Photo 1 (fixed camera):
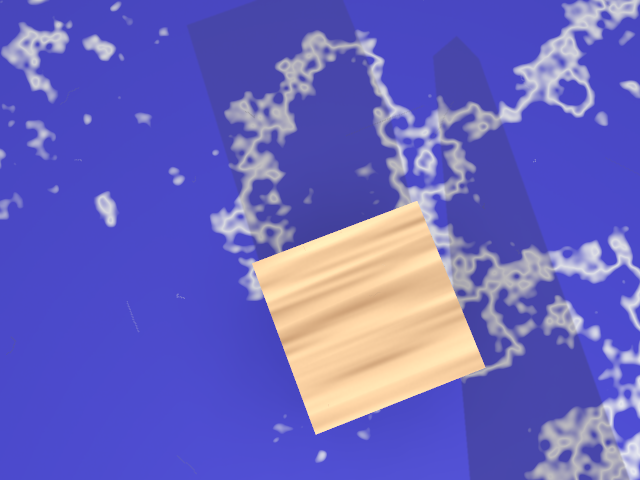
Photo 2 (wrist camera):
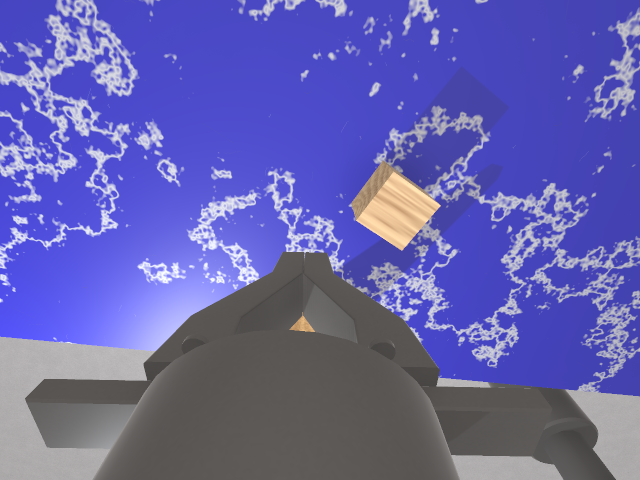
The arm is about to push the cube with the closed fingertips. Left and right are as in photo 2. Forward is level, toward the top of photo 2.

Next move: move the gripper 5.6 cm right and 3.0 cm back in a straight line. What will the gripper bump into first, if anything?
Nothing
